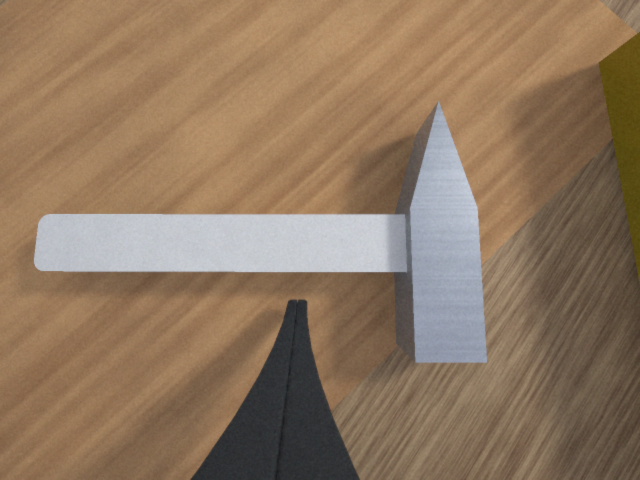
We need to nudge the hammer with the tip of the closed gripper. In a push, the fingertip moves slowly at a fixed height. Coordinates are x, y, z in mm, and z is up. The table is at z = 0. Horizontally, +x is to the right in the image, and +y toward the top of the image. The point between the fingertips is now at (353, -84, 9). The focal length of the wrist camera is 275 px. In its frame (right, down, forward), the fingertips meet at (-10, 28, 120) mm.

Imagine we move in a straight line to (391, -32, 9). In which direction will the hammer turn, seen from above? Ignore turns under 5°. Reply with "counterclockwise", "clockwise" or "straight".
clockwise

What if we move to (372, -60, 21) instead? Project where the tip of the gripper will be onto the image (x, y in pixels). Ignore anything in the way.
(344, 247)

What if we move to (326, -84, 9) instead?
(236, 302)

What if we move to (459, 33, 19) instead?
(536, 38)
